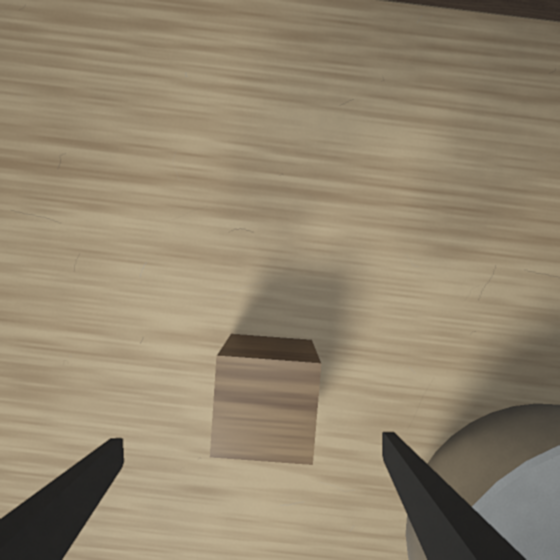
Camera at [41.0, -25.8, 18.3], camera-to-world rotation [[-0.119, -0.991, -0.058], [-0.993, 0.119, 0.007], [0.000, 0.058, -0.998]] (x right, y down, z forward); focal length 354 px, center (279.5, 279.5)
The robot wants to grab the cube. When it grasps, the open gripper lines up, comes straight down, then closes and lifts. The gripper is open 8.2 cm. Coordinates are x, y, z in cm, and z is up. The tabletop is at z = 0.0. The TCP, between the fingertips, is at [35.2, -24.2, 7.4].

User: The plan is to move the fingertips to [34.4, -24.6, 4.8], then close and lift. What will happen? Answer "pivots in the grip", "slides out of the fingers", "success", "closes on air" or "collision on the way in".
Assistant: closes on air

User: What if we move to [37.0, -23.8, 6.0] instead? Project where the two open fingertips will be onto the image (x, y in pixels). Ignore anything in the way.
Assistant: [122, 382] and [352, 376]

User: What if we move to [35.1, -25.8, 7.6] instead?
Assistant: [171, 451] and [435, 445]

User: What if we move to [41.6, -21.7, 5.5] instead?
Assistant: [51, 259] and [279, 253]

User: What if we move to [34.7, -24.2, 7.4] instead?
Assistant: [125, 464] and [383, 458]

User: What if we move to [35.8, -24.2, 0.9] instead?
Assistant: [179, 368] and [343, 364]

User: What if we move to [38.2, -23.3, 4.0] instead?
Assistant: [127, 338] and [328, 333]

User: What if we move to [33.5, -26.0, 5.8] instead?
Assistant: [197, 465] and [421, 460]
